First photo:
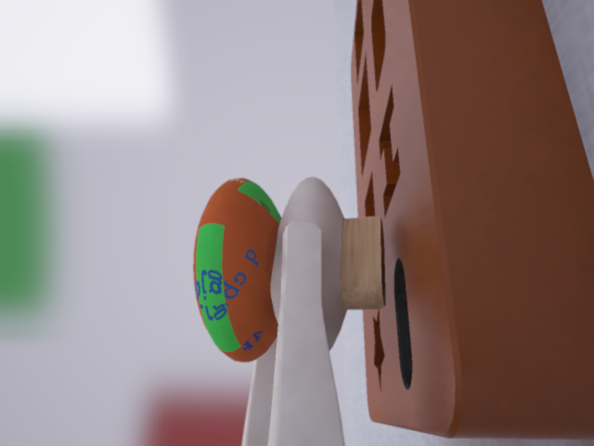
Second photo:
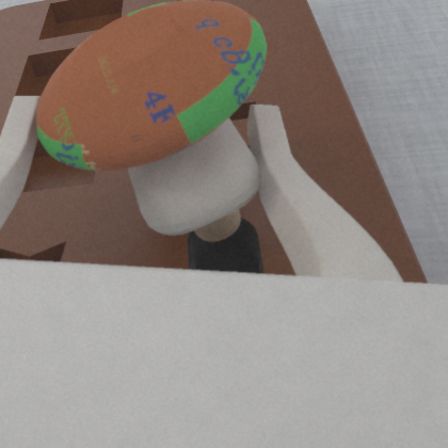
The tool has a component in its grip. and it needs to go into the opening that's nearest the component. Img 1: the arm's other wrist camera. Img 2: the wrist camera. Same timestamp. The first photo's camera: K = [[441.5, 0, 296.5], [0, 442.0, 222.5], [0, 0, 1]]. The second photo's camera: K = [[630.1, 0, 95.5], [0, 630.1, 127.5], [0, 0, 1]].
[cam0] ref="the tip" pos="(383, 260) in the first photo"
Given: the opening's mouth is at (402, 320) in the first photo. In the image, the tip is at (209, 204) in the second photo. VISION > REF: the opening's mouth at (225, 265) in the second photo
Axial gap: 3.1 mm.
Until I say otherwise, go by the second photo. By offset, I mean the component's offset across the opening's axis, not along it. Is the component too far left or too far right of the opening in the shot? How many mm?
Left, 1.1 mm
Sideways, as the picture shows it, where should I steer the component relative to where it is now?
Further right
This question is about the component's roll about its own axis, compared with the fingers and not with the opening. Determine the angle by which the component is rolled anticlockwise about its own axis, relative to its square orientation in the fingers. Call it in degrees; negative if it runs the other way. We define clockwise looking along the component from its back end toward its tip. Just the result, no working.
13.2
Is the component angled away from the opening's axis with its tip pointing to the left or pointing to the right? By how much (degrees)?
13.1° right
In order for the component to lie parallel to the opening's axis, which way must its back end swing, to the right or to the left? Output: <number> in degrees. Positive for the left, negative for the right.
-13.1
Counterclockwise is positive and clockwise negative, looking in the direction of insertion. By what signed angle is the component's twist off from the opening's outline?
+13.6°
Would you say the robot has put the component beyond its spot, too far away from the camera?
Yes
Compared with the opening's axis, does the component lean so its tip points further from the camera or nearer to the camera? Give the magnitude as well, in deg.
2.1° nearer
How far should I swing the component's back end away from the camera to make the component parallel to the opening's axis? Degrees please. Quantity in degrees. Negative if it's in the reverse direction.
-2.1
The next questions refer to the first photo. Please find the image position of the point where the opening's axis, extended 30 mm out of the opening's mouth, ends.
(273, 321)
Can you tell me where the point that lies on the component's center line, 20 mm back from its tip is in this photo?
(305, 264)
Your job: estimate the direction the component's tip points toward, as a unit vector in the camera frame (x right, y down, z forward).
[0.96, -0.08, -0.26]
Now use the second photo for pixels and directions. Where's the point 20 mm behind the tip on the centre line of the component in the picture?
(175, 139)
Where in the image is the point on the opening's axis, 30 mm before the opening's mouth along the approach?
(206, 155)
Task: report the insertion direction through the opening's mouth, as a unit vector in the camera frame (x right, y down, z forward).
[0.23, 0.79, 0.57]
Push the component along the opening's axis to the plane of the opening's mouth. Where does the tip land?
(211, 214)
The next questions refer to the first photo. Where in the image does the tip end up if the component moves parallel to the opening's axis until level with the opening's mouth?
(395, 260)
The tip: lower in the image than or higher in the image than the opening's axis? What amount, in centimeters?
1.44 cm higher
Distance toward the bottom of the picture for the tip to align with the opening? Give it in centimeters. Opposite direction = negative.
1.44
